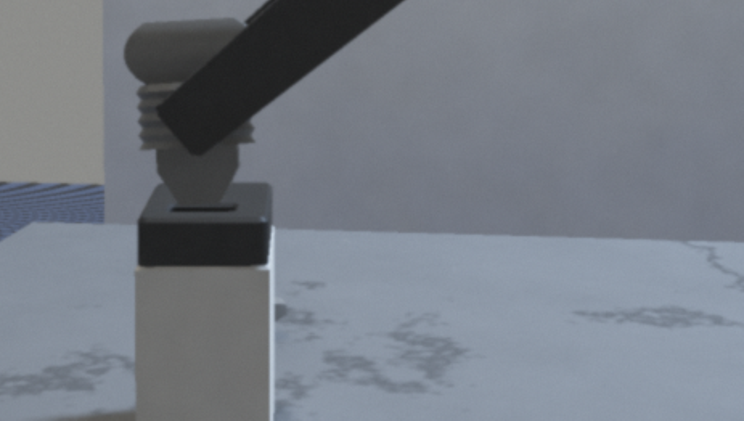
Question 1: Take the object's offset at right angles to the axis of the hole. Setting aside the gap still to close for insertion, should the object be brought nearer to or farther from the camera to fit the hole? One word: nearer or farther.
farther
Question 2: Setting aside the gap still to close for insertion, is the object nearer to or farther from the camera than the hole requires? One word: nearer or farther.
nearer
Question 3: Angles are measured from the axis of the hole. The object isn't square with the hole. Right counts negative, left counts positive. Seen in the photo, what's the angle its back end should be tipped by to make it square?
-3°
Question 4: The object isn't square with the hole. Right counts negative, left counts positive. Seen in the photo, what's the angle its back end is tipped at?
3°
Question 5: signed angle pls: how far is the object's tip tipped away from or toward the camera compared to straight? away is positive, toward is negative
-8°
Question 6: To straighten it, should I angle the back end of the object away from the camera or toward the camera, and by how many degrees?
Toward the camera, 8 degrees
